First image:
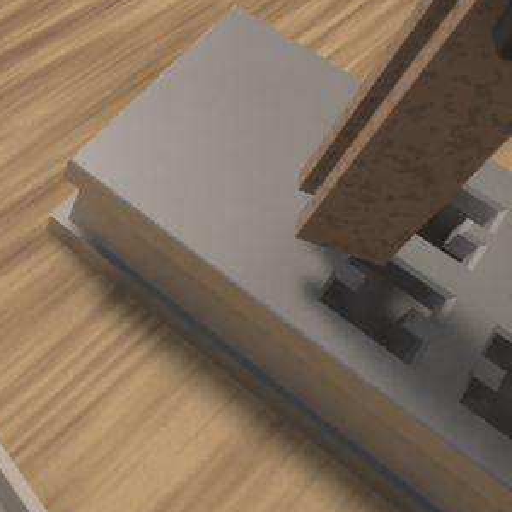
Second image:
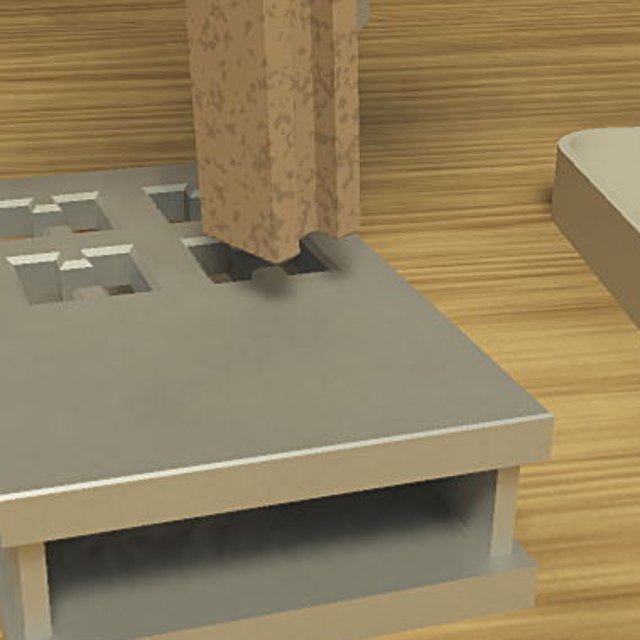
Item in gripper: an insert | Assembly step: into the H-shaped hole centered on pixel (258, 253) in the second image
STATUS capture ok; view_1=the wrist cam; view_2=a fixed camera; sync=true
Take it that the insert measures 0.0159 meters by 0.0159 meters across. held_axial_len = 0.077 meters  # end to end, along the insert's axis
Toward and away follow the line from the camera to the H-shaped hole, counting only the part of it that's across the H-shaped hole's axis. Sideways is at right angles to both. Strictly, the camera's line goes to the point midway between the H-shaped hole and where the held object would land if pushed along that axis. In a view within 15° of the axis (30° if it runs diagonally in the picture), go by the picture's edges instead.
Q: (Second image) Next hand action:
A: Tilt the insert's upper end 3° right and 3° away from the camera, pivoting on its tip. Turn it 23° clockwise, as seen from its upper end. Shift the insert 3.4 mm left and 14.9 mm away from the camera. Then push it straight in.
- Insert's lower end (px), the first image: (337, 220)
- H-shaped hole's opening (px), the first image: (386, 297)
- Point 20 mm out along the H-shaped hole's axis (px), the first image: (449, 244)
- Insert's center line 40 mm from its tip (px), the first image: (467, 62)
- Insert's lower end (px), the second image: (281, 235)
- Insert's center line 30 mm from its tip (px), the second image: (271, 22)
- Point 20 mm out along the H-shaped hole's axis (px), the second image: (257, 126)
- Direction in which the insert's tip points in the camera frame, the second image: [0.05, 0.87, 0.50]
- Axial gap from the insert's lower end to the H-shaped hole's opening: 8.5 mm
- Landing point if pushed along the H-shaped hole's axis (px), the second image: (280, 290)
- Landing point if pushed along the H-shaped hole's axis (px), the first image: (317, 242)
